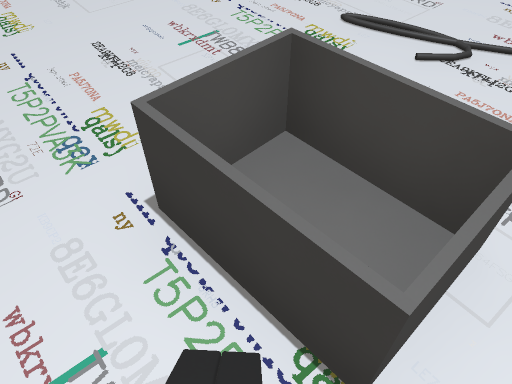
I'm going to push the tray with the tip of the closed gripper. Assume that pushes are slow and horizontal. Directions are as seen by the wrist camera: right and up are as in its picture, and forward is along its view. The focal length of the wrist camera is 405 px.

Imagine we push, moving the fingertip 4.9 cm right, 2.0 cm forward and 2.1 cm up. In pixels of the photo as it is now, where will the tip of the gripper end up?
[402, 265]

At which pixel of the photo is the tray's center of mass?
[318, 191]

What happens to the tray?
It slides, and turns counterclockwise by about 20° (seen from above).

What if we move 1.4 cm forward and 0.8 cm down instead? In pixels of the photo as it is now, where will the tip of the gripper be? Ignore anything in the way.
[225, 380]

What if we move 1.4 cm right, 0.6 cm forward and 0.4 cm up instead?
[278, 349]

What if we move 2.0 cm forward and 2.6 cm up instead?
[226, 250]
